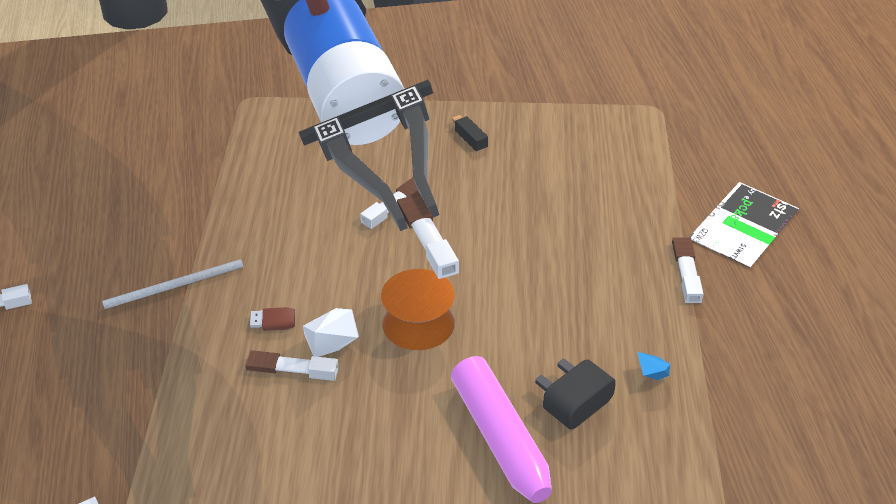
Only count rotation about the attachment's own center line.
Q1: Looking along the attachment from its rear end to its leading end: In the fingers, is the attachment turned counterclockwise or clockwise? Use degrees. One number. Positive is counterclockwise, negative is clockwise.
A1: 13
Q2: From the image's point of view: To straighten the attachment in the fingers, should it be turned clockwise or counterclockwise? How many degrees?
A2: Counterclockwise, 13°
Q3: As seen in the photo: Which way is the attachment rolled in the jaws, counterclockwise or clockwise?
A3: Clockwise
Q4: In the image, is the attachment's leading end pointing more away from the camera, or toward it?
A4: Toward
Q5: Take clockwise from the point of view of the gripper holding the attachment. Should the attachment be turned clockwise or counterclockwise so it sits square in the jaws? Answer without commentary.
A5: Clockwise
